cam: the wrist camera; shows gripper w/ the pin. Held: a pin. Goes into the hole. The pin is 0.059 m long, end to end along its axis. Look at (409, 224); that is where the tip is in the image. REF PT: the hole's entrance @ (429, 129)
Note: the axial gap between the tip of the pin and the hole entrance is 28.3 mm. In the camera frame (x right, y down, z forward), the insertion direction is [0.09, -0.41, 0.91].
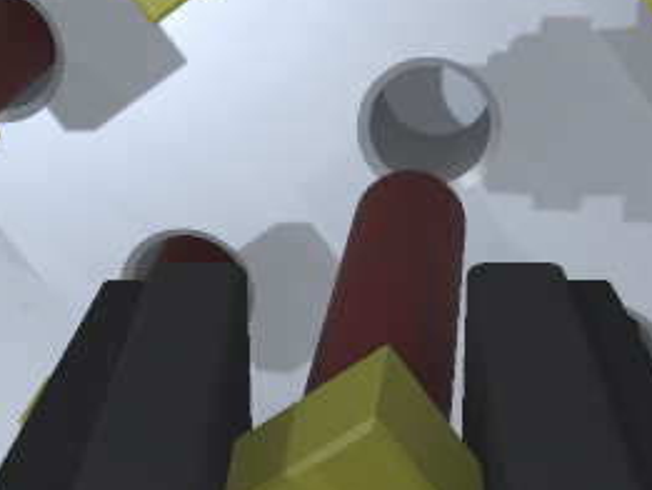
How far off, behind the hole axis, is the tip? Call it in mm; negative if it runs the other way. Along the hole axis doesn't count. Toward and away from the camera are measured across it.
1.3
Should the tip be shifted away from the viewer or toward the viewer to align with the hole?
Toward
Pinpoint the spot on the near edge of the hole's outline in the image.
(439, 69)
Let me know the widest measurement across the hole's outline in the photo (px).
123 px
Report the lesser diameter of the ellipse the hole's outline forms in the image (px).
119 px
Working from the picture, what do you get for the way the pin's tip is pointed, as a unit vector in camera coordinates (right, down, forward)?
[0.09, -0.41, 0.91]
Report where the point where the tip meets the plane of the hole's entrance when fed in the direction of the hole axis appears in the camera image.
(424, 139)
